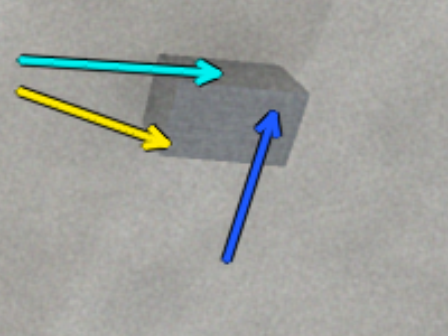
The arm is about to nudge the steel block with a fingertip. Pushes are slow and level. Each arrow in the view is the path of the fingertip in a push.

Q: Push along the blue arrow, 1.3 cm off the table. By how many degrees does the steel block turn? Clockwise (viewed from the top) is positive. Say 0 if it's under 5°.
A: -36
